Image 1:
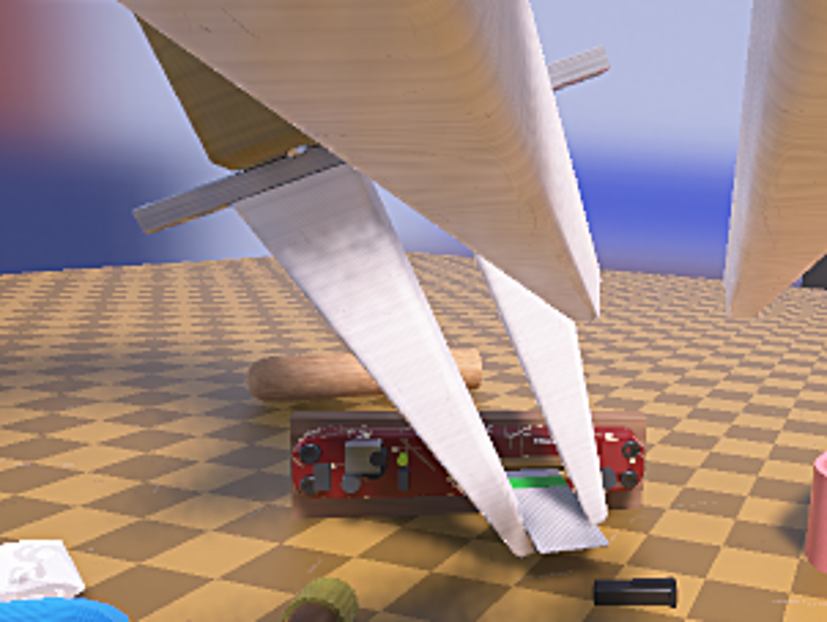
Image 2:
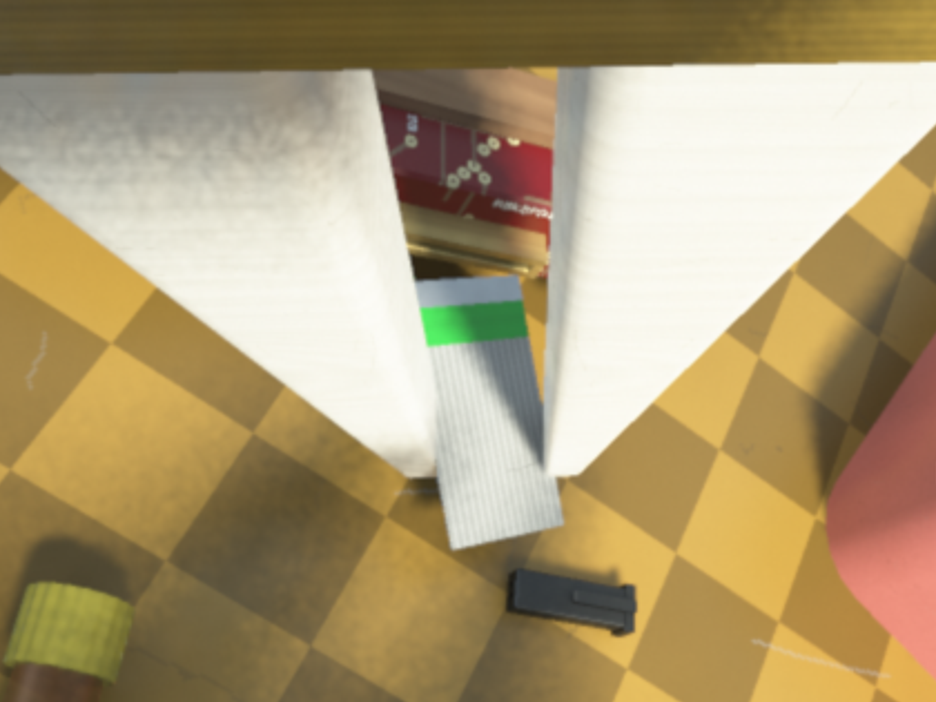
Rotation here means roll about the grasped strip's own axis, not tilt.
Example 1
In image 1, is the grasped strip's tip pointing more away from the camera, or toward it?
Away
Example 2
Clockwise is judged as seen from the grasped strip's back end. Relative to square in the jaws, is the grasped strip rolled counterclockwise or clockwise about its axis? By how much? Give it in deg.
32° clockwise
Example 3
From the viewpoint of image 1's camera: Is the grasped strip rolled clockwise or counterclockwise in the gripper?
Clockwise
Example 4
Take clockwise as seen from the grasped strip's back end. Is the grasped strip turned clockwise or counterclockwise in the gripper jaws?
Clockwise
